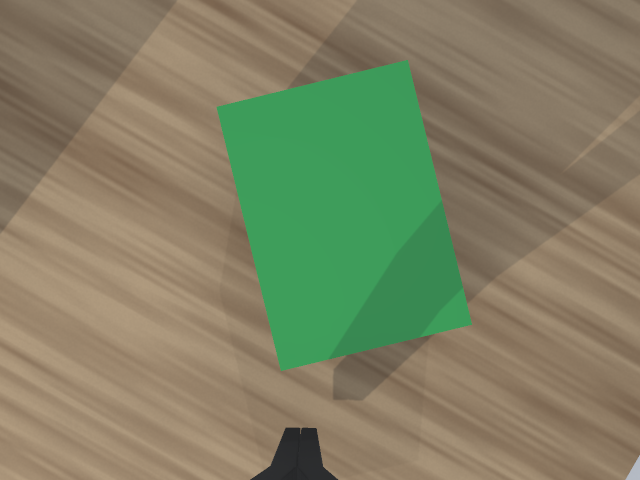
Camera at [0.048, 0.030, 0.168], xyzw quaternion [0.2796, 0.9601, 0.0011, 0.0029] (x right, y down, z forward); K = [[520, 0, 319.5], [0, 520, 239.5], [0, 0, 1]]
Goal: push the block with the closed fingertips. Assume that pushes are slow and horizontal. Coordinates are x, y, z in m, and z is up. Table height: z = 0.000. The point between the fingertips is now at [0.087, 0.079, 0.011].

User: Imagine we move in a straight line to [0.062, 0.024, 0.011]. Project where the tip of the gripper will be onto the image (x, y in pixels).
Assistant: [273, 247]

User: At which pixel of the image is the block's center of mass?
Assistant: [340, 219]

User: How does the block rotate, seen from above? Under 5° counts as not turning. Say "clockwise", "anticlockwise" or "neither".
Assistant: clockwise
